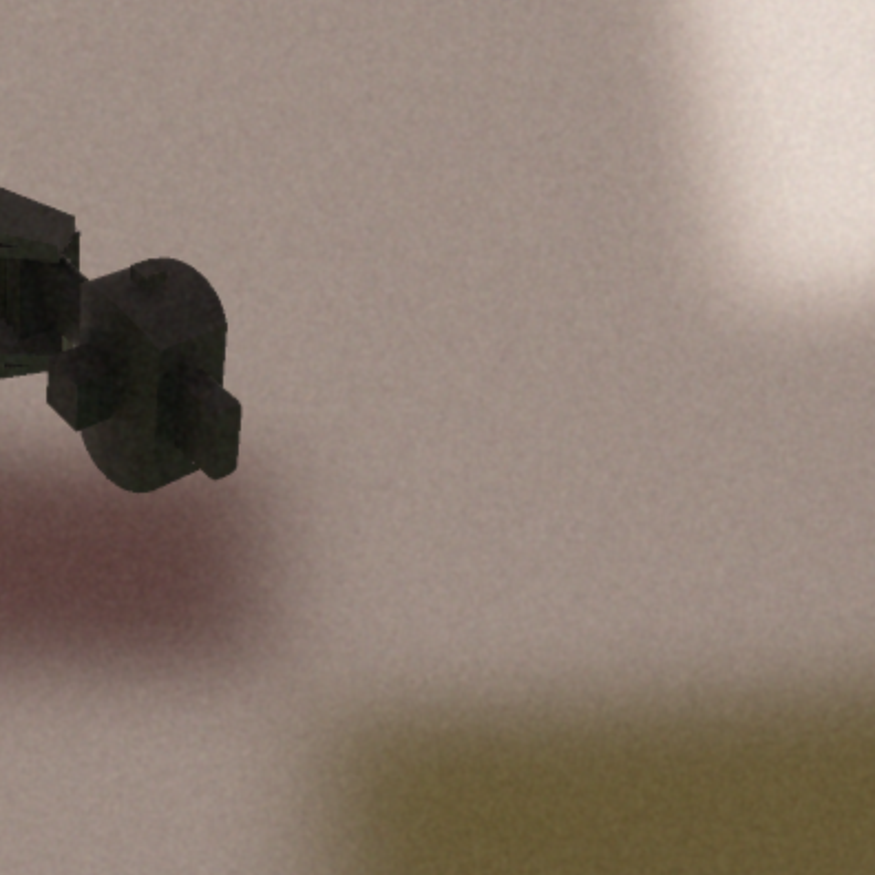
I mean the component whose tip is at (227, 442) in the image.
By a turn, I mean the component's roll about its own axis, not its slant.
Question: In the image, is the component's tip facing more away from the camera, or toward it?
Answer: toward
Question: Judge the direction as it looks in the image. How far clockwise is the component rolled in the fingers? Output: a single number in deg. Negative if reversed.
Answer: 6
